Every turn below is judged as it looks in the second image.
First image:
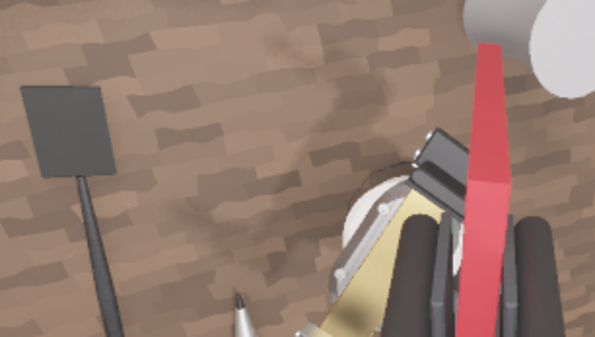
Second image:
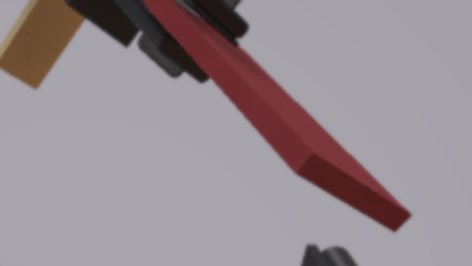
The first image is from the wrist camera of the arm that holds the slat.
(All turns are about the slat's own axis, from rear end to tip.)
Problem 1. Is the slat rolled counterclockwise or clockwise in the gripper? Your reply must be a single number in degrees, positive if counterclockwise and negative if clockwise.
4
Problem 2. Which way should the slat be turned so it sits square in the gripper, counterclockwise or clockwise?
Clockwise
